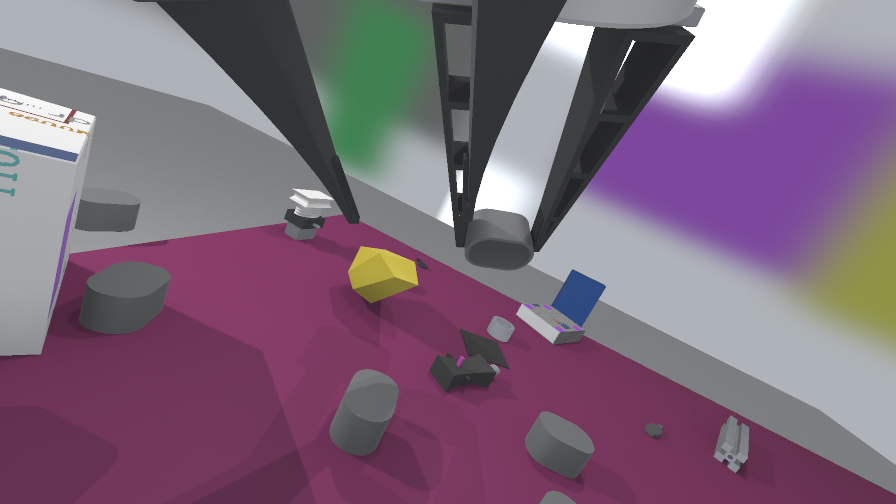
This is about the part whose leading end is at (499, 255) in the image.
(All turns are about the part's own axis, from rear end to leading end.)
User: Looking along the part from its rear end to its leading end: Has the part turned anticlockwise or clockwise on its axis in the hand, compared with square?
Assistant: Anticlockwise
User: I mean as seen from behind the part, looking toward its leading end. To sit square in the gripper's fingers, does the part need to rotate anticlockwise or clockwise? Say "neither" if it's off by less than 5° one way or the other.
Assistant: Clockwise
